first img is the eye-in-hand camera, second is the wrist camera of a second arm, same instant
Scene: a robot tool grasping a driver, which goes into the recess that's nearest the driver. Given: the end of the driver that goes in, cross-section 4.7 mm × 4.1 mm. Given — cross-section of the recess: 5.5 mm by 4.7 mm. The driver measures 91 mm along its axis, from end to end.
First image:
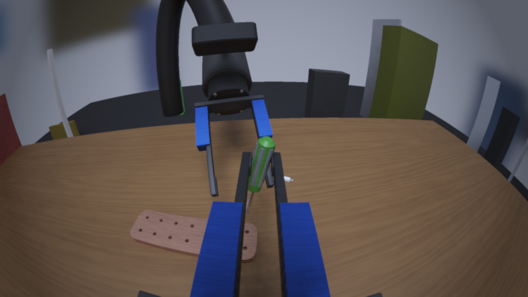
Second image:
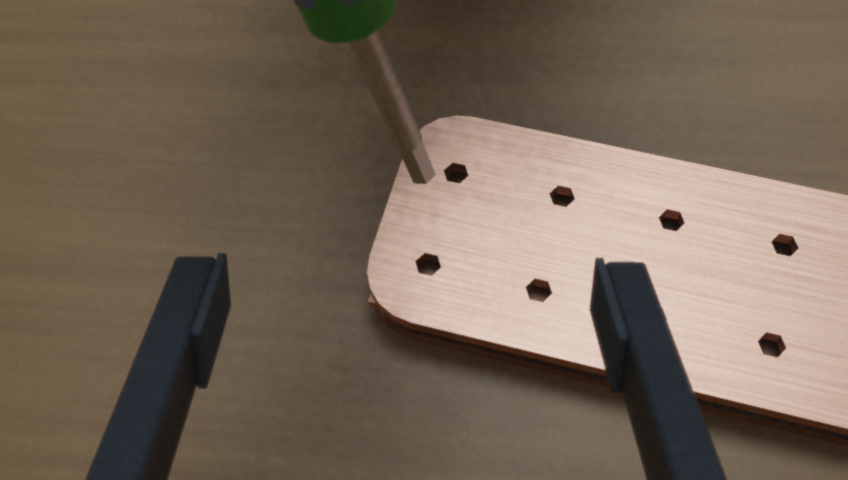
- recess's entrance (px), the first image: (247, 231)
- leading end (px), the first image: (245, 214)
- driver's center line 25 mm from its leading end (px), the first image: (250, 198)
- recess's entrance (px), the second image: (428, 264)
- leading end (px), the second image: (423, 175)
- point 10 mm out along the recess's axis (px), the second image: (426, 240)
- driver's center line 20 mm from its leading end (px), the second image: (391, 101)
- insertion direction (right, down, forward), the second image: [0.03, 0.47, 0.88]
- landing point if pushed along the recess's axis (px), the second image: (428, 263)
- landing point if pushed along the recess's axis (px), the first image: (247, 232)
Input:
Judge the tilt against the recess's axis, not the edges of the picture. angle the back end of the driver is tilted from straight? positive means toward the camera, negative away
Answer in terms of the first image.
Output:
+3°
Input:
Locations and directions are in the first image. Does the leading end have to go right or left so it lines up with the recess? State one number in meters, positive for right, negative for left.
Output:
0.0000
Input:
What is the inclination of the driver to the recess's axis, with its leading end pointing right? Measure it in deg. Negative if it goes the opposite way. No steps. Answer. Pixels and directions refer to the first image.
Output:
-13
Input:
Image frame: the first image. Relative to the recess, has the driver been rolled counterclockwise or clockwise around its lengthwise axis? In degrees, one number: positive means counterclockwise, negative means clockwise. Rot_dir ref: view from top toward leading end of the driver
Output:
3
